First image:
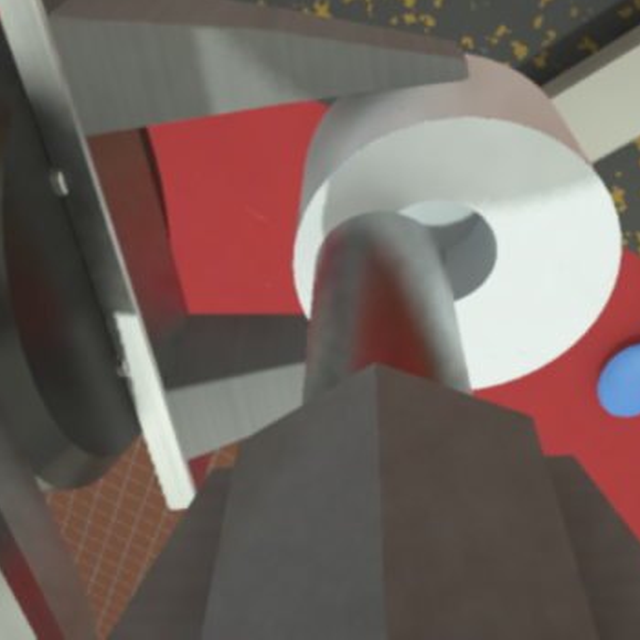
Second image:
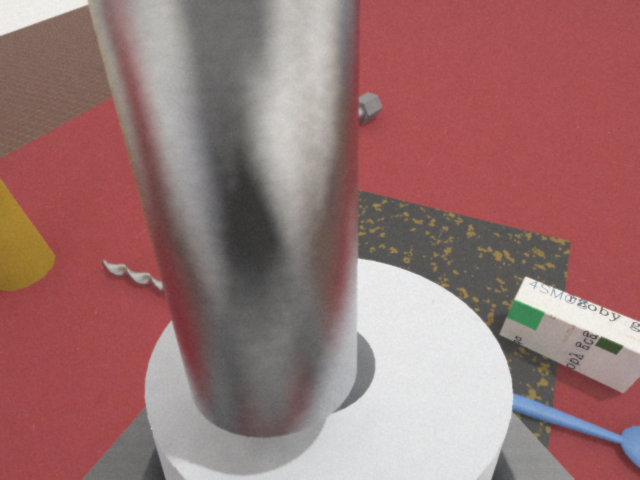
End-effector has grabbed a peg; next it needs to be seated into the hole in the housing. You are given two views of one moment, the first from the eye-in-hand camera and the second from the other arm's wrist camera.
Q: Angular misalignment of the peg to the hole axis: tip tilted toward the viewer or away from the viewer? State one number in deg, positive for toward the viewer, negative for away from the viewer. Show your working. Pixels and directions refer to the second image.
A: If it were straight, the peg would be seen about 44° from end-on
It's seen about 44° from end-on
Its back end leans 44 - 44 = 0°
=> 0
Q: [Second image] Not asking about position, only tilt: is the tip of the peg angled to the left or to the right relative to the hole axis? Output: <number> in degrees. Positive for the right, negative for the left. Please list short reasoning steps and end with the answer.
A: Tip at (275, 374)
30 mm back along its center line: (239, 70)
If it were straight, that would be at (254, 70)
The difference has a component of 15.9 px to the left
At about 14.16 px/mm, that's 15.9 / 14.16 = 1.1 mm
Its back end leans asin(1.1 / 30) = 2° that way, so its tip points to the right
=> 2
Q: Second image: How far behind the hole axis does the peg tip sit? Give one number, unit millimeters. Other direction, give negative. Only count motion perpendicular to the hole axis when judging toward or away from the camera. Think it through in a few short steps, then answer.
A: The second image: tip at (275, 374), hole at (307, 359)
The first image: tip at (379, 263), hole at (435, 254)
Let g be the gap along the axis, d the offset away from the second image's camera, and s the offset to the right in the second image
s ≈ -3.7 mm
In the second image it looks -1.5 mm out along the axis: 0.71 g + 0.7 d + 0.03 s = -1.5
In the first image it looks -7.4 mm across the axis (right is positive): 1.0 d = -7.4
Solving: g = 5.3 mm, d = -7.4 mm
=> -7.4
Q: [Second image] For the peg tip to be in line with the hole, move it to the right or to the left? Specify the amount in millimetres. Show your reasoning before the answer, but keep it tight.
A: Tip at (275, 374), hole at (307, 359)
Gap along the axis ≈ 5.3 mm
Pushed straight in, it lands at (278, 409)
Its miss has a component of 30.9 px to the left
Scale that way ≈ 8.35 px/mm
Offset = 30.9 / 8.35 = 3.7 mm
=> Right, 3.7 mm
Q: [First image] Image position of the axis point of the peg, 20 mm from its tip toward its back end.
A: (385, 359)
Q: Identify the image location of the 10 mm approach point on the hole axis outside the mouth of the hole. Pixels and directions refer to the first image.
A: (442, 297)
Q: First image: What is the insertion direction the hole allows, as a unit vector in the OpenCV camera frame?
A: [-0.01, -0.48, 0.87]
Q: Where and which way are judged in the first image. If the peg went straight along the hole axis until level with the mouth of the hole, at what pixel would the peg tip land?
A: (378, 241)
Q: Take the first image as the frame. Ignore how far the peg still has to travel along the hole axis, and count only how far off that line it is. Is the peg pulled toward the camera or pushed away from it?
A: pulled
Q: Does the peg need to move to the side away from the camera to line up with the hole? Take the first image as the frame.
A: Yes
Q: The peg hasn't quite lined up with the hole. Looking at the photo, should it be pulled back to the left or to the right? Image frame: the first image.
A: It should be pulled back to the right.
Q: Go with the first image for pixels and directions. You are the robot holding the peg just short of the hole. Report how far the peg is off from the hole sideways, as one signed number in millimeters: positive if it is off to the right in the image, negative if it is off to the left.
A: -7.6 mm
